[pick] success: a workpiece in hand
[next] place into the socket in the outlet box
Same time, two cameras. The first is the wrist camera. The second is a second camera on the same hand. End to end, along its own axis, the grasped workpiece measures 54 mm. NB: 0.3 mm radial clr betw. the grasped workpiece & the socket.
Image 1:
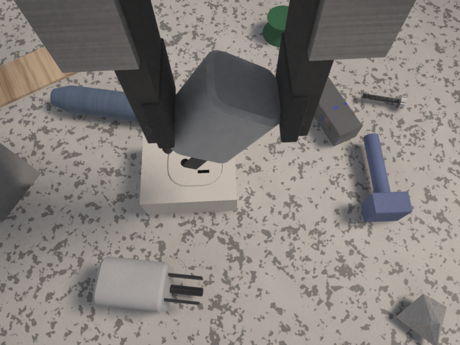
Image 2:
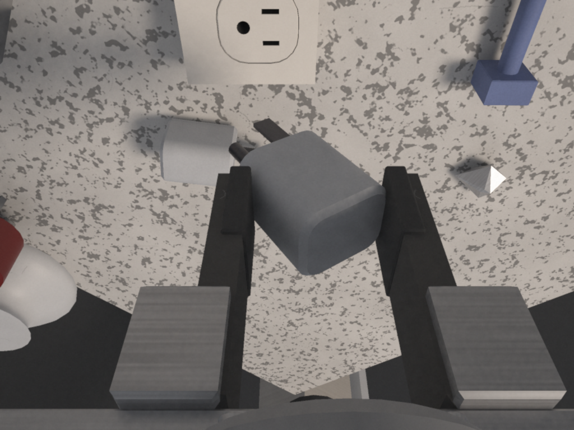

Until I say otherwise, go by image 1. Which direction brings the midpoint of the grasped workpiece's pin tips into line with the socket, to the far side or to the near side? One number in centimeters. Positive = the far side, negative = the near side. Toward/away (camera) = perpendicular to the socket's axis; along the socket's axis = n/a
1.72
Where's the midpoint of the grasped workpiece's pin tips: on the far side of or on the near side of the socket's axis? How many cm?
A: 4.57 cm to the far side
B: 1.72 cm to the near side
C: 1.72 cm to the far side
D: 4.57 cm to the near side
B
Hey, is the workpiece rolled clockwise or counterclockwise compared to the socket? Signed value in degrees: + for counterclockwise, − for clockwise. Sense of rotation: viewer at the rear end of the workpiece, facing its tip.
0
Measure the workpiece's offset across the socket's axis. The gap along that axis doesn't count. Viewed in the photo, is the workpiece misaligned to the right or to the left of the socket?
Left
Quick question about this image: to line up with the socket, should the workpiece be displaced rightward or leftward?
It should be displaced rightward.
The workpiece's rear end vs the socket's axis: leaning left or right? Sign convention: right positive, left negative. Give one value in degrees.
32
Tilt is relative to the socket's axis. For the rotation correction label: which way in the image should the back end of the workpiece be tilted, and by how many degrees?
Left, 32°
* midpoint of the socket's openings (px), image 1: (194, 162)
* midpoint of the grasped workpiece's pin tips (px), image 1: (179, 152)
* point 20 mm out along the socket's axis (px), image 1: (190, 147)
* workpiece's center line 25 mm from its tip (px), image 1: (206, 126)
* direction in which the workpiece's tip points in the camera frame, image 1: [-0.53, 0.36, 0.76]
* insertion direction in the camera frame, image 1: [0.02, 0.38, 0.93]
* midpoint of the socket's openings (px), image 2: (257, 27)
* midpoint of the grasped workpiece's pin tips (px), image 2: (248, 142)
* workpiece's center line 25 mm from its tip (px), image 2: (288, 179)
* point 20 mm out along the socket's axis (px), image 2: (255, 49)
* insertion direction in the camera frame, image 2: [0.00, -0.70, 0.71]
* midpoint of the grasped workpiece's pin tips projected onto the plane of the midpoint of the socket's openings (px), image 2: (256, 70)
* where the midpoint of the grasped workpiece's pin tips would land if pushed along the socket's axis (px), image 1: (192, 191)
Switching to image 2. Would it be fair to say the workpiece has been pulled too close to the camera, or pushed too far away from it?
pushed
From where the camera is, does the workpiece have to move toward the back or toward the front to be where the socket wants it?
front
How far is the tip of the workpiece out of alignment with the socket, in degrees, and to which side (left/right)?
32 degrees, left
